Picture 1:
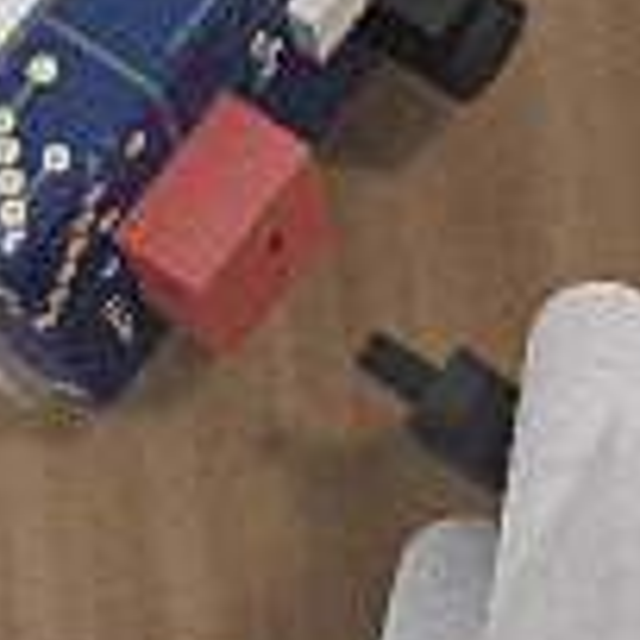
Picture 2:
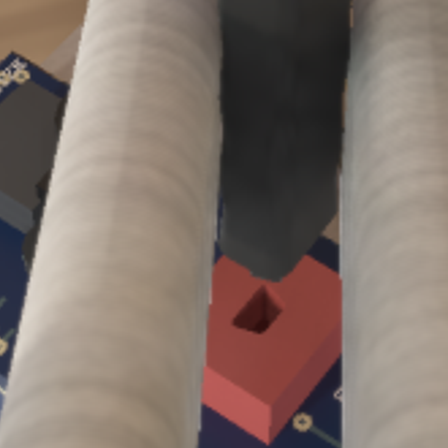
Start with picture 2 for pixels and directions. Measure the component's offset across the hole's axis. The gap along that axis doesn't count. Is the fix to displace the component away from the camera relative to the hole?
Yes
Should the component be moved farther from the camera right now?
Yes
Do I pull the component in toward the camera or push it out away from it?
Push it out away from the camera, 0.9 mm.
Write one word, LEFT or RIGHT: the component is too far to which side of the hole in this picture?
RIGHT
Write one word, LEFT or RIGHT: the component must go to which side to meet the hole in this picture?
LEFT
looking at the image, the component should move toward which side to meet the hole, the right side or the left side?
the left side
